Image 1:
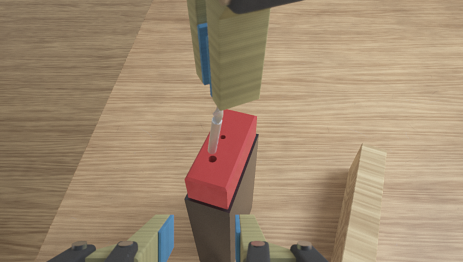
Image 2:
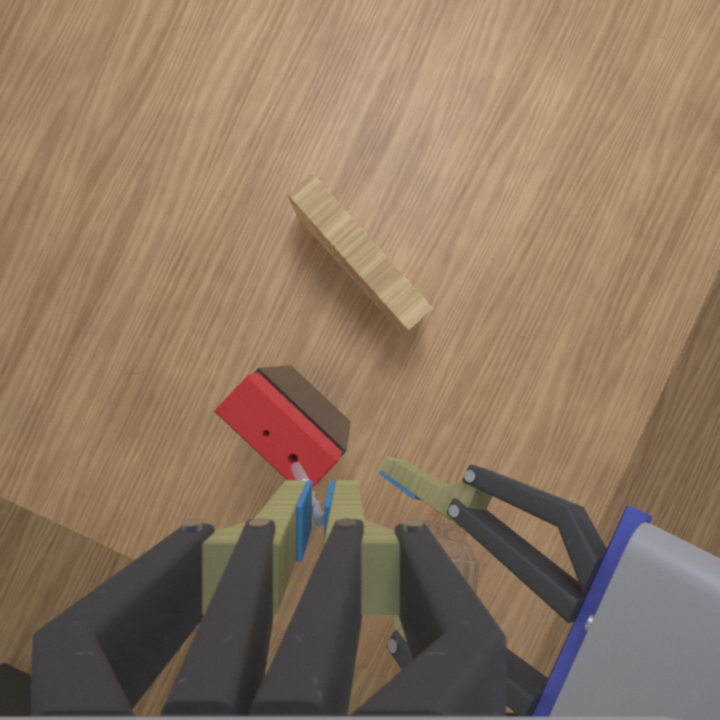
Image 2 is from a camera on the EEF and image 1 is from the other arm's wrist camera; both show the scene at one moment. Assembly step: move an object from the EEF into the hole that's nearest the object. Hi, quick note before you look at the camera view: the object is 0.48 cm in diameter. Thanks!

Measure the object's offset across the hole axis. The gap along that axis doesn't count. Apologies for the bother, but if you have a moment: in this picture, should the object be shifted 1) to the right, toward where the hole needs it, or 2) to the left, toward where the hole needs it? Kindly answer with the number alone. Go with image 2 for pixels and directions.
2
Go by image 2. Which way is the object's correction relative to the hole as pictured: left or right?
Left
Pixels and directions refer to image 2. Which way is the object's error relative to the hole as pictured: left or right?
Right
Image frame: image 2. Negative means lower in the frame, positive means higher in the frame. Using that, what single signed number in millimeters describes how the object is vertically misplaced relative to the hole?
-1.0 mm
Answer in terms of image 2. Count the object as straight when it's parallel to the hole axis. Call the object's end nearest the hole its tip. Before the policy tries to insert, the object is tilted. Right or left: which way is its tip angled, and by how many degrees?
Left, 15 degrees
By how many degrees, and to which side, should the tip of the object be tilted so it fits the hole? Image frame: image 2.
15° to the right
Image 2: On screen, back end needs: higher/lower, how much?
Lower, 2°
